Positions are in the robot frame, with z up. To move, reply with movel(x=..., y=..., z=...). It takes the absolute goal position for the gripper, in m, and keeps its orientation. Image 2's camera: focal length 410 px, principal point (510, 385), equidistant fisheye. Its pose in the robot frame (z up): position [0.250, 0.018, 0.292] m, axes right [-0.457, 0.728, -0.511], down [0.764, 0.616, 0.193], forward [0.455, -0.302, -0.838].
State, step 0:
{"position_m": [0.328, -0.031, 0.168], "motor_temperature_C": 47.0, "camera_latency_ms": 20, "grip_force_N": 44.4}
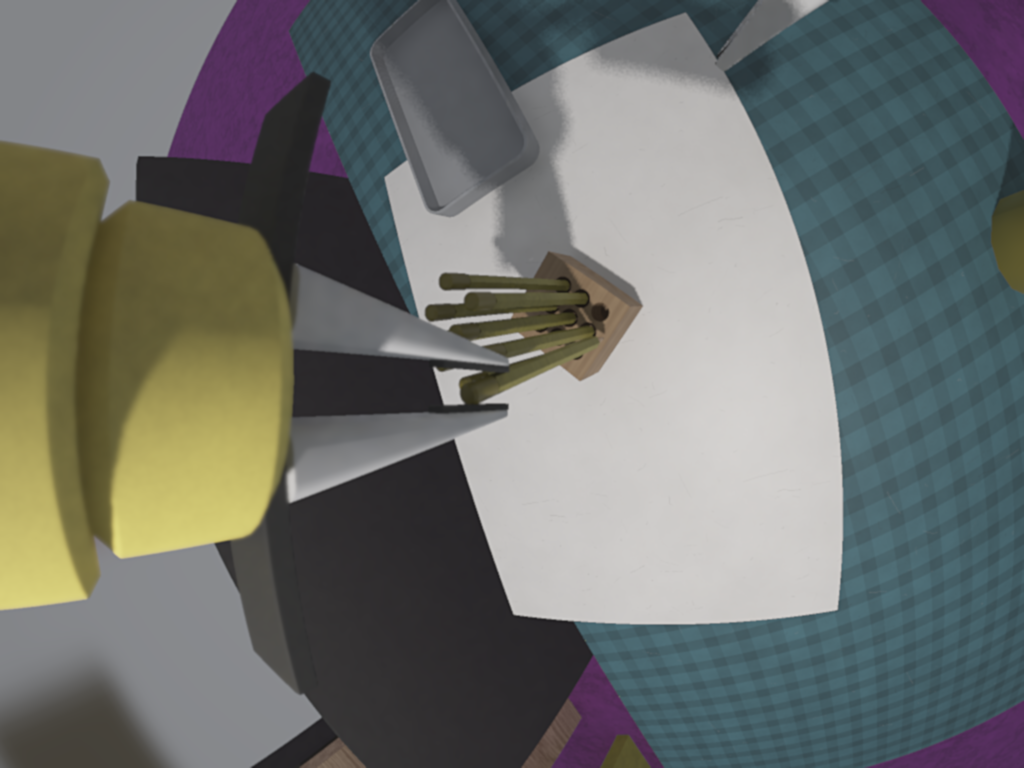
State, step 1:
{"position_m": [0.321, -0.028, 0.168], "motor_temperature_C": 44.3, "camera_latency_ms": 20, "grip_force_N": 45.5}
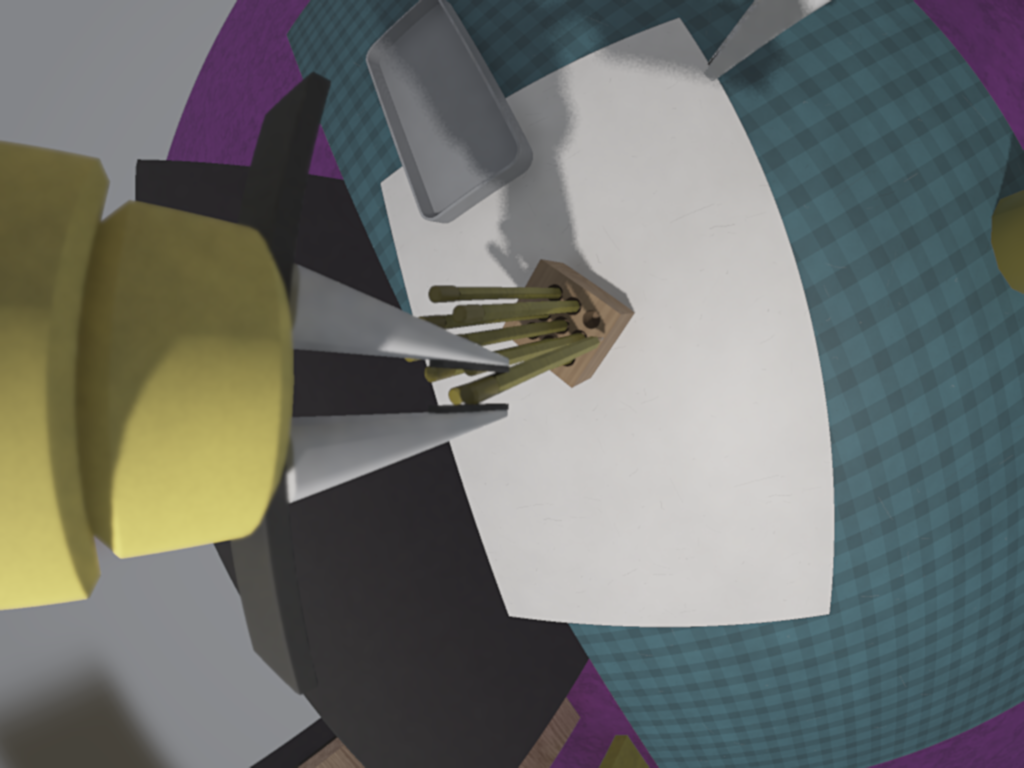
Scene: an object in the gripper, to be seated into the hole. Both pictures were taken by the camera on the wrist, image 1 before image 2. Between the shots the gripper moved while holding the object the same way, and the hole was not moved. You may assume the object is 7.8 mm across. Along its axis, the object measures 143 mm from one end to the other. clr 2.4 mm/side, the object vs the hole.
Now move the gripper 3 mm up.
movel(x=0.321, y=-0.028, z=0.171)
